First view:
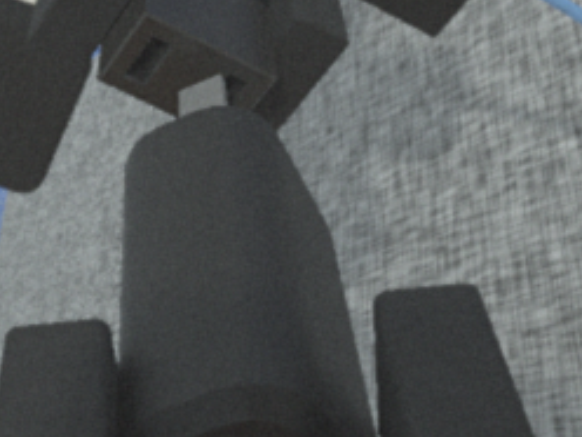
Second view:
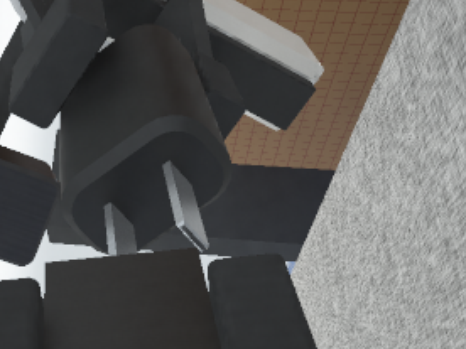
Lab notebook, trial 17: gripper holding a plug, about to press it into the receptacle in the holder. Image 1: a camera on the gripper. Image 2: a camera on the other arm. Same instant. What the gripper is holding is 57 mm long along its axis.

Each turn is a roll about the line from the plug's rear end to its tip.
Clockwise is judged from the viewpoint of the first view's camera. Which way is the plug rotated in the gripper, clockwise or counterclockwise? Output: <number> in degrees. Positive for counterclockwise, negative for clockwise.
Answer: 20.2
